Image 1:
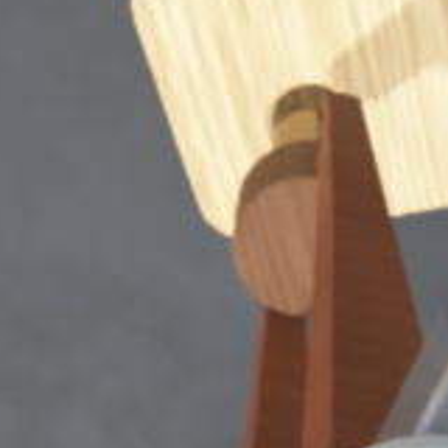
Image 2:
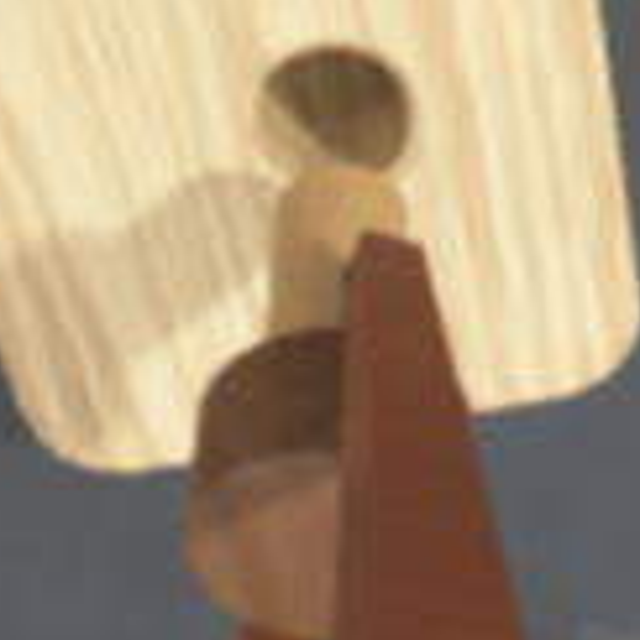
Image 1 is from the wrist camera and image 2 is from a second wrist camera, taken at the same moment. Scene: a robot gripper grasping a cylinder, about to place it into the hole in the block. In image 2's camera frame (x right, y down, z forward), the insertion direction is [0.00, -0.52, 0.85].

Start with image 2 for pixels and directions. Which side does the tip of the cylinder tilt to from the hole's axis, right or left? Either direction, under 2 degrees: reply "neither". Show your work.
Tip at (341, 206)
30 mm back along its center line: (335, 405)
If it were straight, that would be at (343, 359)
The difference has a component of 7.7 px left
At about 10.75 px/mm, that's 7.7 / 10.75 = 0.7 mm
Its rear end leans asin(0.7 / 30) = 1° that way, so its tip points right
Answer: neither
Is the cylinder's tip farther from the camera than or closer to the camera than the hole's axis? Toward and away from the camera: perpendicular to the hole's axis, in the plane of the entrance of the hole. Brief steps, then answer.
Image 2: tip at (341, 206), hole at (331, 126)
Image 1: tip at (306, 139), hole at (311, 122)
Let g be the gap along the axis, d the offset away from image 2's camera, and s the offset to the right in image 2
s ≈ 1.0 mm
In image 2 it looks 8.6 mm out along the axis: 0.43 g + 0.9 d - 0.01 s = 8.6
In image 1 it looks 3.5 mm out along the axis: 0.52 g - 0.86 d + 0.01 s = 3.5
Solving: g = 12.6 mm, d = 3.6 mm
Answer: farther
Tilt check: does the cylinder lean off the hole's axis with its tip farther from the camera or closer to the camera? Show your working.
Tip at (341, 206)
30 mm back along its center line: (335, 405)
If it were straight, that would be at (343, 359)
The difference has a component of 49.2 px farther from the camera
At about 8.83 px/mm, that's 49.2 / 8.83 = 5.6 mm
Its rear end leans asin(5.6 / 30) = 11° that way, so its tip points closer to the camera
Answer: closer
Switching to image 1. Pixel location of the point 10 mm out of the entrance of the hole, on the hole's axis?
(311, 146)
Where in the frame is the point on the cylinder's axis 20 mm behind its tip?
(308, 178)
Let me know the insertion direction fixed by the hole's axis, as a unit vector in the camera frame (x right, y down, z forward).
[0.00, -0.52, 0.85]
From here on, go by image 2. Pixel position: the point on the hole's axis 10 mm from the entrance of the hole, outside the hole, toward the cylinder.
(331, 166)
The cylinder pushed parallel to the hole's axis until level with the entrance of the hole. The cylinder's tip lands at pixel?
(340, 154)
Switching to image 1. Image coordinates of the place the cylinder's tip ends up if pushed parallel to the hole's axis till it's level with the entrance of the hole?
(306, 109)
